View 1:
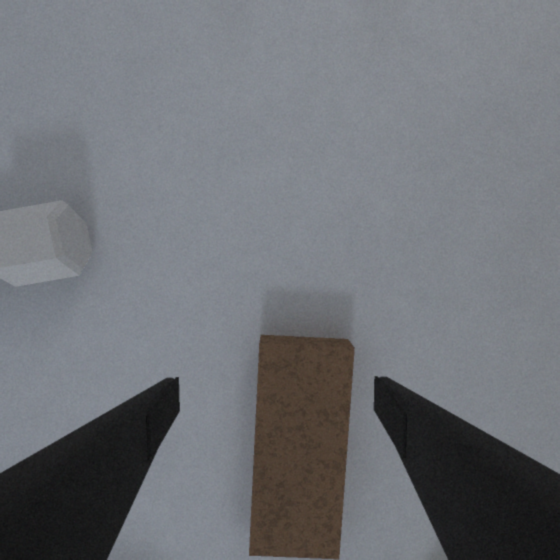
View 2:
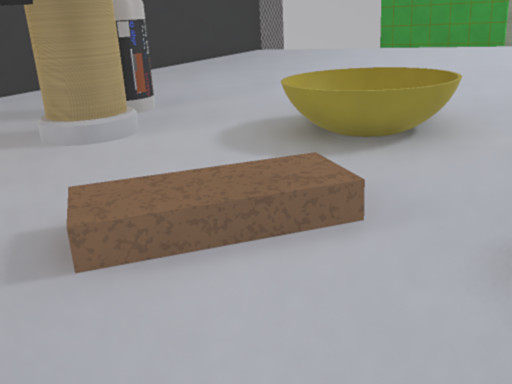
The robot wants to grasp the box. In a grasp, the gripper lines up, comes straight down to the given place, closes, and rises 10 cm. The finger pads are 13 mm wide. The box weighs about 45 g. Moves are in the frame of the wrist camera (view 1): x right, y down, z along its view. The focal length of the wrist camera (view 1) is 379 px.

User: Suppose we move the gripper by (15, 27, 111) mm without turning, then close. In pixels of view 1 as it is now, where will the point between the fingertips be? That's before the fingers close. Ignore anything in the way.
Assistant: (300, 383)

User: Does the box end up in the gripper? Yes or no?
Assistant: Yes

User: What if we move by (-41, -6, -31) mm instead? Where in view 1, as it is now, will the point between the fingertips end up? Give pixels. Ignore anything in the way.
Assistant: (137, 405)

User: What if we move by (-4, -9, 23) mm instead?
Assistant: (269, 358)
